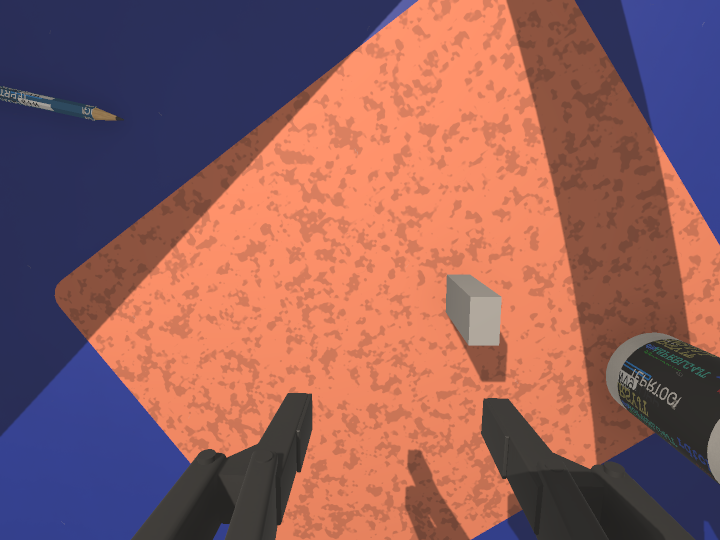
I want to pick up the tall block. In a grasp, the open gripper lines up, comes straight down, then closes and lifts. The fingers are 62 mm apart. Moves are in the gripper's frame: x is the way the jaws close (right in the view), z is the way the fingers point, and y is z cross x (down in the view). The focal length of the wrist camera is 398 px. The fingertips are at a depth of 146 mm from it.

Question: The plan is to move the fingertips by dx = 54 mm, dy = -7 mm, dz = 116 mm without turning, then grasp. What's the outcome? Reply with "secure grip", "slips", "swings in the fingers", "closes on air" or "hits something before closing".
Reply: secure grip
